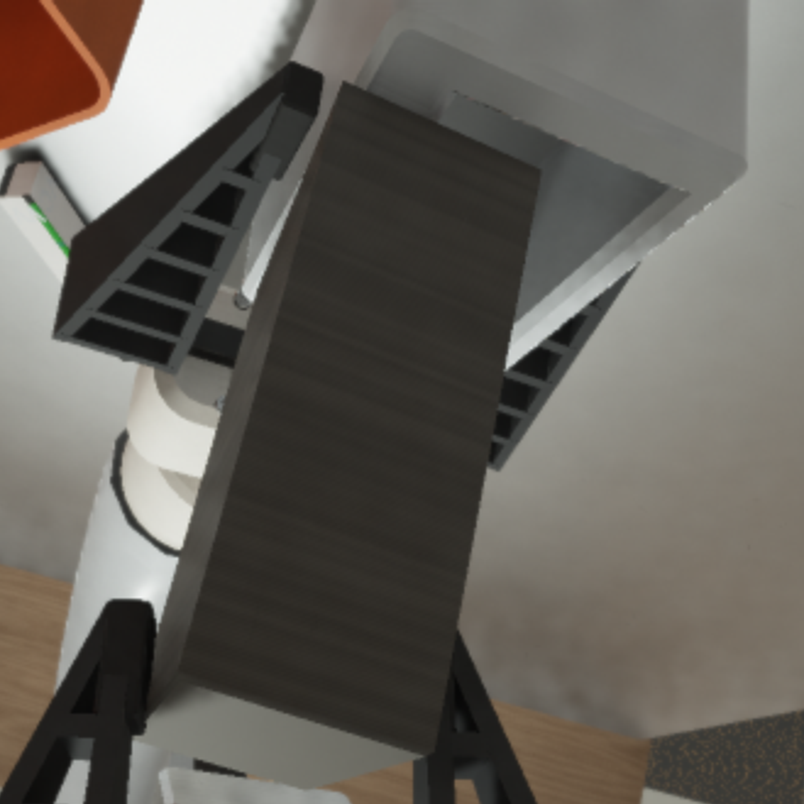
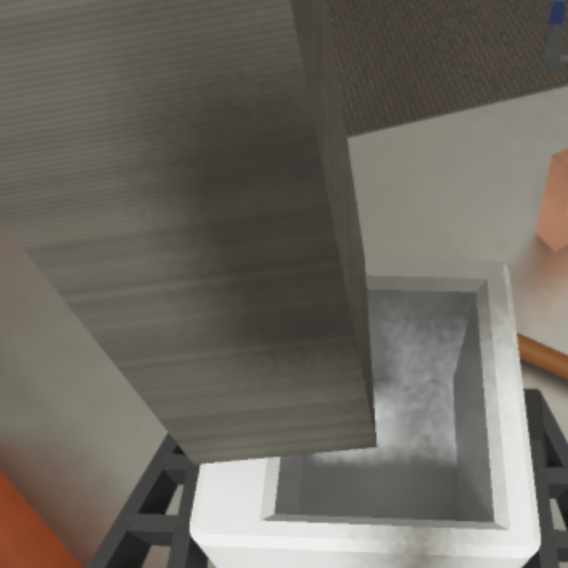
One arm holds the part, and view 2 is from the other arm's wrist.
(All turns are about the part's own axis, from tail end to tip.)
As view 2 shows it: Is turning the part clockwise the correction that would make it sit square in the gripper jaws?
No
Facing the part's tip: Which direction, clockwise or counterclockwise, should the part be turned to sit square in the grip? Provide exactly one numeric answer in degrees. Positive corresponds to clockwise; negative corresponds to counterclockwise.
+16
